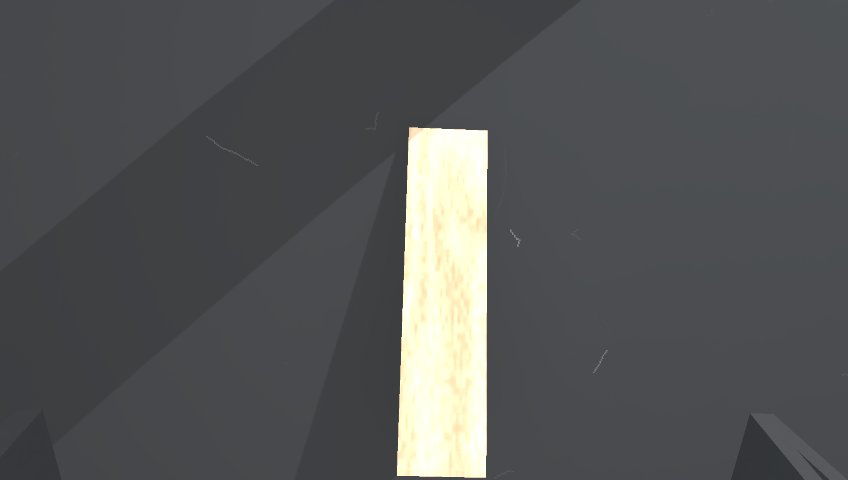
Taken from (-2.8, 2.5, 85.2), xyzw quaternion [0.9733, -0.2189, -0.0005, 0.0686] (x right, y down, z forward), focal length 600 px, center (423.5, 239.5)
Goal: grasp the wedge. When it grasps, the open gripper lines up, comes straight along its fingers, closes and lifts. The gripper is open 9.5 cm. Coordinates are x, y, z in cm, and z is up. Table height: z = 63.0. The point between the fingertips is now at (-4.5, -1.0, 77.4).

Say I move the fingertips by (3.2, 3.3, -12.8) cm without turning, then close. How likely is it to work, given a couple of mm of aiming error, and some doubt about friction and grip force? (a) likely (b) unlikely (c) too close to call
b

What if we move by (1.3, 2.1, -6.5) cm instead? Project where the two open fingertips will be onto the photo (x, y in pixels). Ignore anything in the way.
(214, 218) and (609, 224)

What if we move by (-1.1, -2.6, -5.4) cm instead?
(203, 453) and (611, 454)
